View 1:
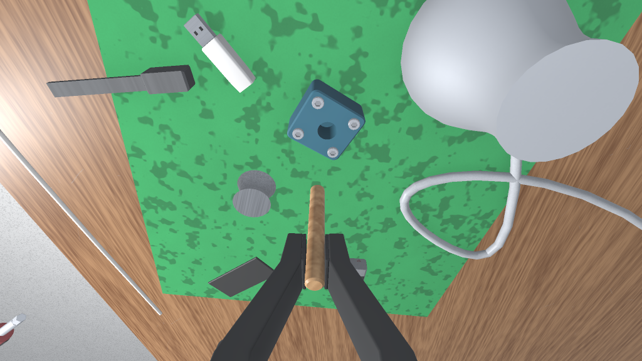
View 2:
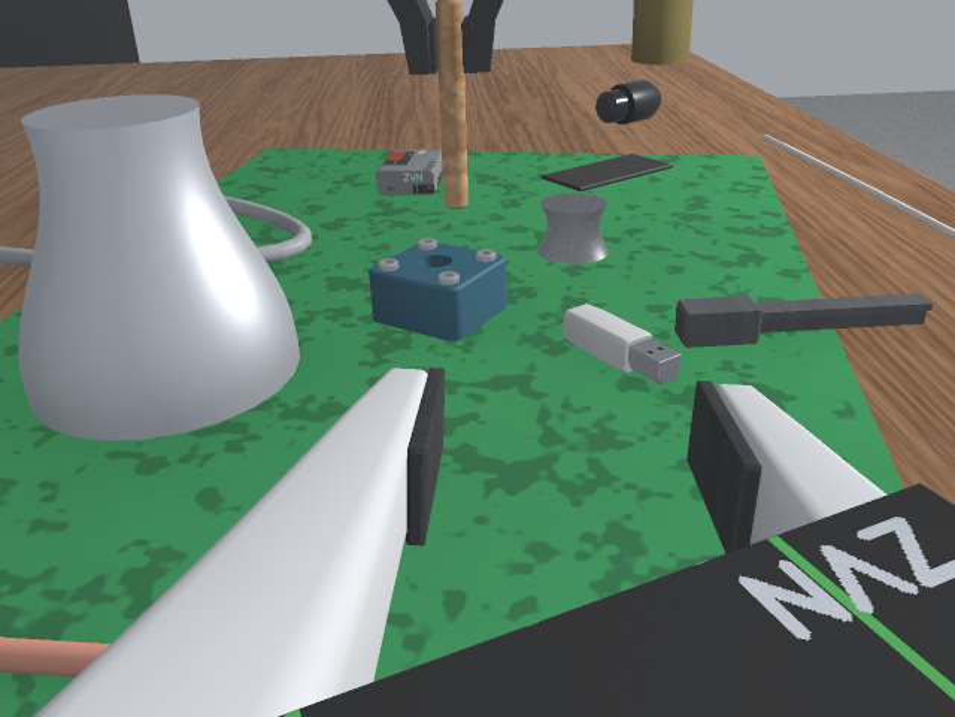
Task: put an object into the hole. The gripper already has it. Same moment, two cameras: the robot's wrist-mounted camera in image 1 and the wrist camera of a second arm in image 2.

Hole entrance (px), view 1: [327, 130]
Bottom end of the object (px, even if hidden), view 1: [317, 189]
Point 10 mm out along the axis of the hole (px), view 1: [327, 139]
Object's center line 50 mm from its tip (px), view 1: [315, 253]
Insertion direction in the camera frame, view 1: [0.00, -0.60, 0.80]
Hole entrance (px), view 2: [435, 261]
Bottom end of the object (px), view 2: [456, 206]
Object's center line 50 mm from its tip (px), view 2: [450, 56]
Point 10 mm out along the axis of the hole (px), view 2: [433, 230]
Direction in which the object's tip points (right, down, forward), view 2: [0.02, 0.88, 0.48]
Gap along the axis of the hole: 6.4 mm
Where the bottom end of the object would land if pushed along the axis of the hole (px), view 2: [456, 223]
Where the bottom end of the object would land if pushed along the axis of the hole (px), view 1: [317, 183]
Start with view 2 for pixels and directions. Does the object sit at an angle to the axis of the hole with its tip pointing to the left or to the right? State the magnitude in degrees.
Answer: 0°
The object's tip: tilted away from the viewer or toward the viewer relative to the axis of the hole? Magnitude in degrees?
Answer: Away, 2°
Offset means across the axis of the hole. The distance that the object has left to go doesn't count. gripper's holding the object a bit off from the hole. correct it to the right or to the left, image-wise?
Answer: to the left
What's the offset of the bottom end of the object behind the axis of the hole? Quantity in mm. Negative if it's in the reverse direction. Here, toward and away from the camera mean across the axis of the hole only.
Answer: 35.4
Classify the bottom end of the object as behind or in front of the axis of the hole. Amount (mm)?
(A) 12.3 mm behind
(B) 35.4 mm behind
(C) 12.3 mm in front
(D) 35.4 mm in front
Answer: B
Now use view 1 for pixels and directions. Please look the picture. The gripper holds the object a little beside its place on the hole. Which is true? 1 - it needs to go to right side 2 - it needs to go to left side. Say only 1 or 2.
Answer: 1
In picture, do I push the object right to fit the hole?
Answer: Yes
